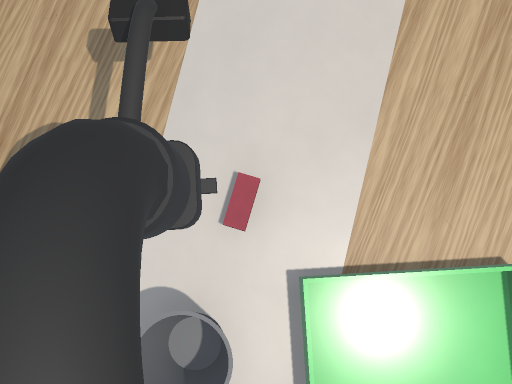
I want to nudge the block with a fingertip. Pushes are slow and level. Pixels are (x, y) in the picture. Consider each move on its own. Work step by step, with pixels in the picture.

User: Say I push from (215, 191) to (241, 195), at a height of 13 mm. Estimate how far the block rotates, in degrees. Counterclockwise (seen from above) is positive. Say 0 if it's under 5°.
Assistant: Center of mass: (241, 202)
Looking along the push, its line passes 6 mm left of the center of mass.
Pushing on the left turns it clockwise.
Answer: -33

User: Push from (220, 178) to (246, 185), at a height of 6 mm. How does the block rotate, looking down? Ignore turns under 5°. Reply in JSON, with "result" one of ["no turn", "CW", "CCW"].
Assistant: Center of mass: (241, 202)
Looking along the push, its line passes 17 mm left of the center of mass.
Pushing on the left turns it clockwise.
Answer: {"result": "CW"}

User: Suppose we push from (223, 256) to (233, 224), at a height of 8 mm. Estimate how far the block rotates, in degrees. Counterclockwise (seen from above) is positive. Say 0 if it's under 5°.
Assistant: Center of mass: (241, 202)
Looking along the push, its line passes 2 mm left of the center of mass.
That leaves almost no lever to turn it.
Answer: 0
